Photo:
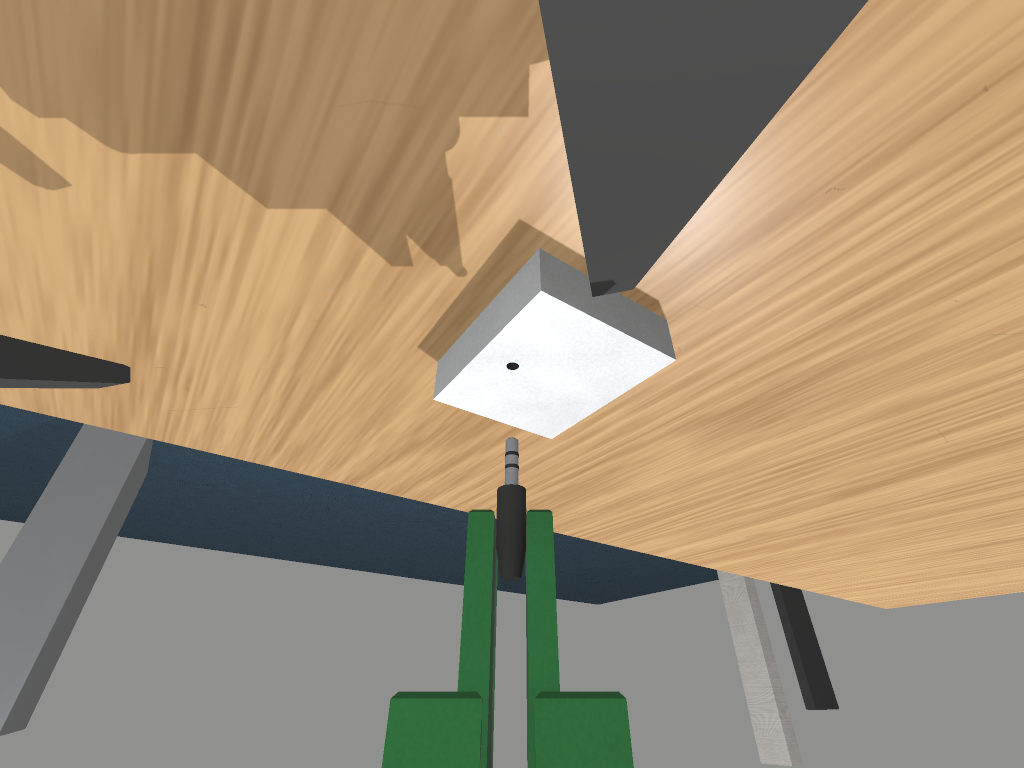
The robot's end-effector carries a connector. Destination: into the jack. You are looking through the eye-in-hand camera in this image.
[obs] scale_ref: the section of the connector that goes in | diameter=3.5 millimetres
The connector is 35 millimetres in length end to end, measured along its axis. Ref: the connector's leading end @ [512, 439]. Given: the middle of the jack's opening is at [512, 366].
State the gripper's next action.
It's lined up and straight, so guide it straight in.
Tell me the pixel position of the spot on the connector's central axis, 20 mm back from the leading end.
[511, 513]
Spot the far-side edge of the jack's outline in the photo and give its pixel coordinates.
[512, 369]
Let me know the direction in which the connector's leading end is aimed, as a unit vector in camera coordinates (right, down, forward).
[0.00, -0.83, 0.56]
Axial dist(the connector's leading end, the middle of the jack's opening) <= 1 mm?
no
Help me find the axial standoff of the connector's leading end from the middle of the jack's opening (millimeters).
24
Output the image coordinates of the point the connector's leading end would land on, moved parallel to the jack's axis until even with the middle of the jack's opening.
[512, 366]
